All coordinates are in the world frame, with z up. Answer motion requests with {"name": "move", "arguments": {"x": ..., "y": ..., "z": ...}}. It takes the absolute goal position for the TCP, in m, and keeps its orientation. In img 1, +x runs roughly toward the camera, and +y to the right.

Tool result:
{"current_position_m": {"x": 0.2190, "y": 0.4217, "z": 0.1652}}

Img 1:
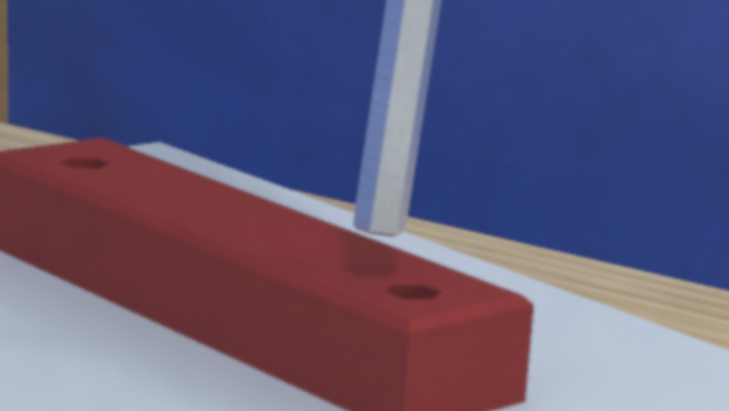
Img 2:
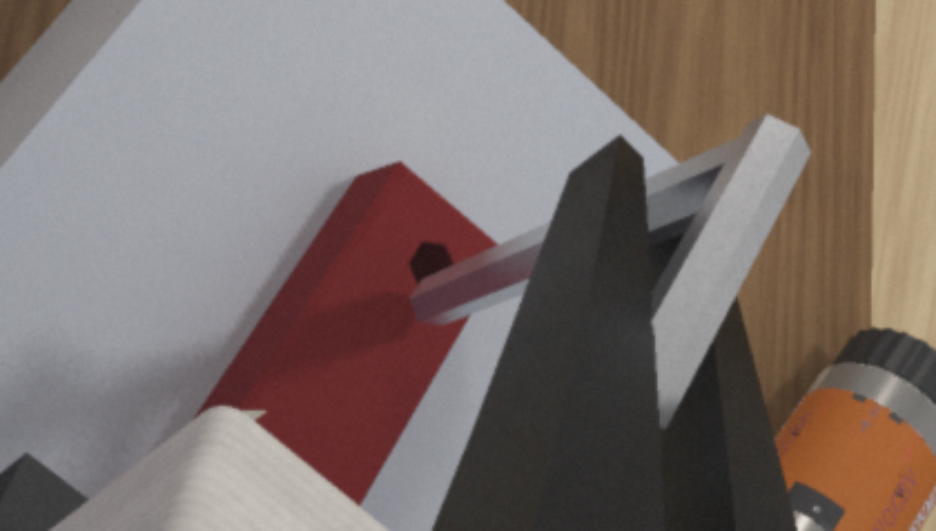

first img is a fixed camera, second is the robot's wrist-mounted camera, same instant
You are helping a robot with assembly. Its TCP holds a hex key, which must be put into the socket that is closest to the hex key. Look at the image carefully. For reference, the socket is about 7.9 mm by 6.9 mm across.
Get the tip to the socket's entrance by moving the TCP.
{"name": "move", "arguments": {"x": 0.2243, "y": 0.4266, "z": 0.1589}}
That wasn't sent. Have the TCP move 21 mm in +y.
{"name": "move", "arguments": {"x": 0.2190, "y": 0.4427, "z": 0.1652}}
